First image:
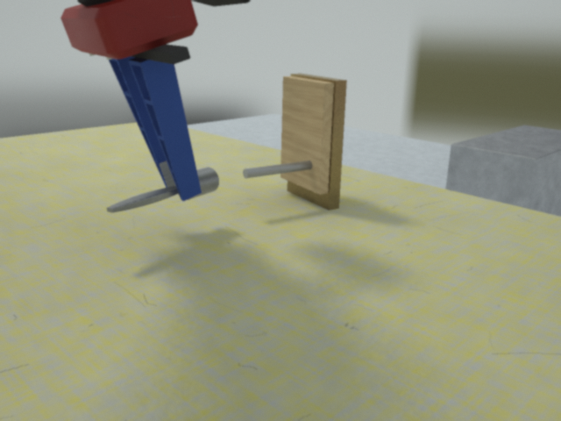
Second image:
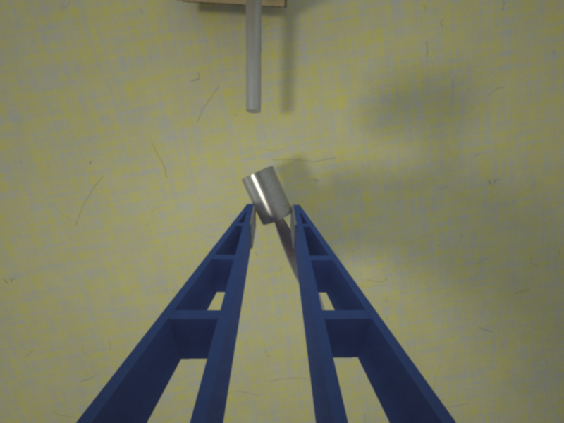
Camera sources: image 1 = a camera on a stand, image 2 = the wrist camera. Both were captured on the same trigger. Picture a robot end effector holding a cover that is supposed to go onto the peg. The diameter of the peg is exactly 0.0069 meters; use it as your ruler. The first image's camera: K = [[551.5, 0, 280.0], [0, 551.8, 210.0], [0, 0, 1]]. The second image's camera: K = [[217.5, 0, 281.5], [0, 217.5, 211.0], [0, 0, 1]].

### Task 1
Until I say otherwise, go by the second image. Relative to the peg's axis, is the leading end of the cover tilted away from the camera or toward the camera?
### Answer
away
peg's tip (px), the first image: (245, 173)
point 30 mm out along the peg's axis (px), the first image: (206, 178)
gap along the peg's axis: 28.4 mm
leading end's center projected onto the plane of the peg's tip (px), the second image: (257, 111)
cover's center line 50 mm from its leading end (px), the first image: (156, 195)
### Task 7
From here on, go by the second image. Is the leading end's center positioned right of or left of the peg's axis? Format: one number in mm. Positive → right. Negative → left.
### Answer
+1.7
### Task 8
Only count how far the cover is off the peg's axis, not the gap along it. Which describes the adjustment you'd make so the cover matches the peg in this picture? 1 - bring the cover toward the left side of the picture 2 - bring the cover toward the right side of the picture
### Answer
1
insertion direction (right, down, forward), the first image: [0.84, -0.15, 0.51]
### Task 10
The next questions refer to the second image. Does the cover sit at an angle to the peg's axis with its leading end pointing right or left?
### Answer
left
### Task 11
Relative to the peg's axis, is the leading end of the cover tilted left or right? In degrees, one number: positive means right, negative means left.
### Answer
-25
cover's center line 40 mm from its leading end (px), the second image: (289, 243)
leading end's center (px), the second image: (257, 172)
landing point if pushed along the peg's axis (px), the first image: (246, 174)
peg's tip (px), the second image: (253, 111)
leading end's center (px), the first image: (209, 179)
